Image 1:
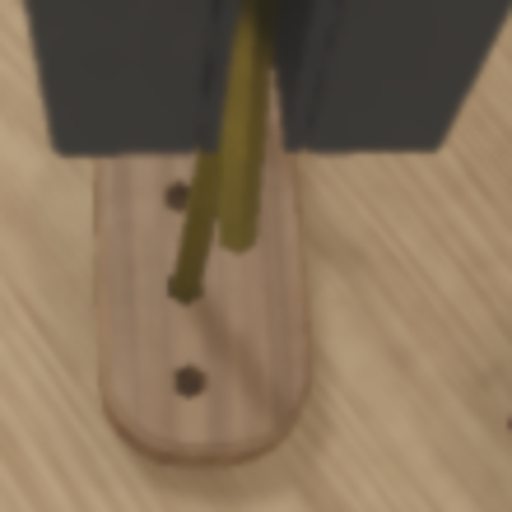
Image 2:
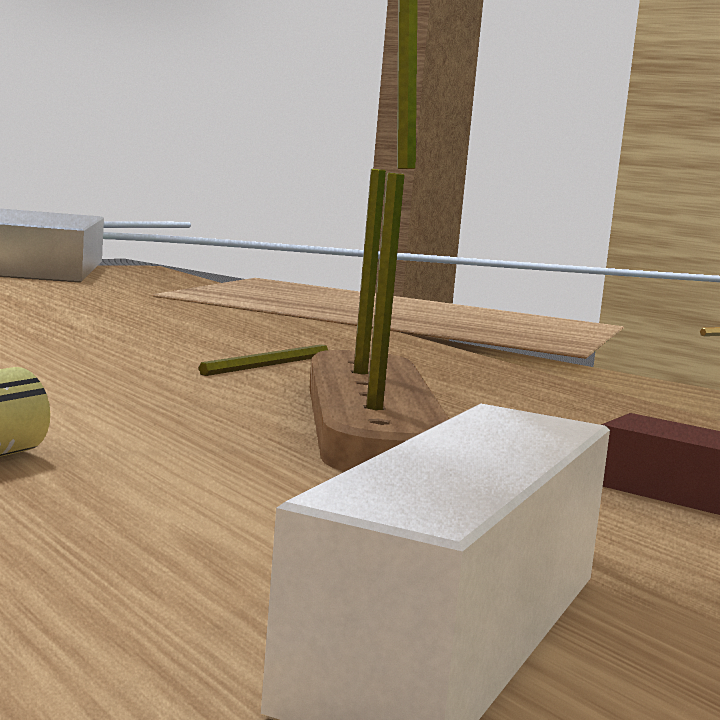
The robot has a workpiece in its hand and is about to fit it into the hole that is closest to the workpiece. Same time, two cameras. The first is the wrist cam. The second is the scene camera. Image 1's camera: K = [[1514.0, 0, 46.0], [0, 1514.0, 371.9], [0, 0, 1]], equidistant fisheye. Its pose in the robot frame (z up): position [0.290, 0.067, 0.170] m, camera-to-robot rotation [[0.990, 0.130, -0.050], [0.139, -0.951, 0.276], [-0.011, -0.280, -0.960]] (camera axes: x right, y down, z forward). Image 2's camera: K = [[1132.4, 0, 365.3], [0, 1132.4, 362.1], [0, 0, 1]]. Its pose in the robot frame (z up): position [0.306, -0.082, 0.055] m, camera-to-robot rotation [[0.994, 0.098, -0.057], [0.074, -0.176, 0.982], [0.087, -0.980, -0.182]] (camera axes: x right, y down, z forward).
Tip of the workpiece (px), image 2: [406, 168]
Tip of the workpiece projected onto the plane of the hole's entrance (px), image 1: [194, 383]
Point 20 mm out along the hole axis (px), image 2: [390, 310]
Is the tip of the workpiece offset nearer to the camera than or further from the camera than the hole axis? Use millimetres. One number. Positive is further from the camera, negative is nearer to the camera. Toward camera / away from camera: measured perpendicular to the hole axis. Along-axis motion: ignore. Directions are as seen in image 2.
-0.2
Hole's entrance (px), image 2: [380, 421]
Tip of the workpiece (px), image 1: [237, 237]
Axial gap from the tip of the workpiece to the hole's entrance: 44.6 mm
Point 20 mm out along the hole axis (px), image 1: [206, 325]
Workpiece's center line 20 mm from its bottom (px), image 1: [243, 134]
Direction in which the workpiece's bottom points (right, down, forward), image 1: [0.09, 0.28, 0.95]
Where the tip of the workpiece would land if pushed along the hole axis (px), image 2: [382, 422]
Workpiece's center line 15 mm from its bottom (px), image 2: [407, 78]
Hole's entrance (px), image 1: [189, 381]
